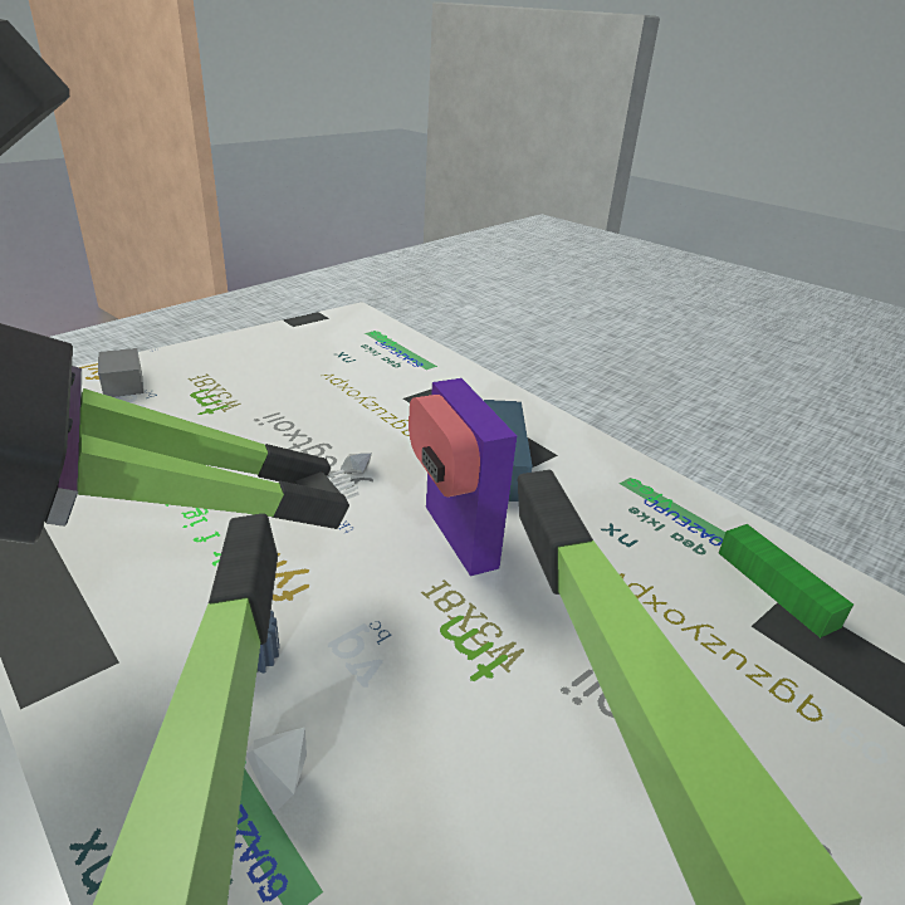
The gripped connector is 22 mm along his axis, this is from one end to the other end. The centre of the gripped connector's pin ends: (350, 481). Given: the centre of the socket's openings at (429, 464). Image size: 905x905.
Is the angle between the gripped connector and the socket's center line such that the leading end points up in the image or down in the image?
Up
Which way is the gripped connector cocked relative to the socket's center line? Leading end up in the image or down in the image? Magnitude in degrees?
Up, 10°
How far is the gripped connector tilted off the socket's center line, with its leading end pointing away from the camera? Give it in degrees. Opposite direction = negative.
6
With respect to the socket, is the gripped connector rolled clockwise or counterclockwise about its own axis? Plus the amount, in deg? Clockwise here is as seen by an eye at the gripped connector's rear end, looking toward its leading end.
0°
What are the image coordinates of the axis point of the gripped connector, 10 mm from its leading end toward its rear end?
(330, 489)
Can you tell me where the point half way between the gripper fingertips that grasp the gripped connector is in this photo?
(332, 492)
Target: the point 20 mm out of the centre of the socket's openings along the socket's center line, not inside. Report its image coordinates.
(388, 472)
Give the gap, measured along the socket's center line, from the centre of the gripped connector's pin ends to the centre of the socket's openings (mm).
37.8 mm
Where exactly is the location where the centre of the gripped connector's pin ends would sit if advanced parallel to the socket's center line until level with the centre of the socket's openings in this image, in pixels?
(430, 466)
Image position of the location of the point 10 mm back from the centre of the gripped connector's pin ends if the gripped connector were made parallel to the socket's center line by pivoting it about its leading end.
(328, 486)
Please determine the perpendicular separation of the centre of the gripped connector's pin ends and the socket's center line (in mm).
1.4 mm
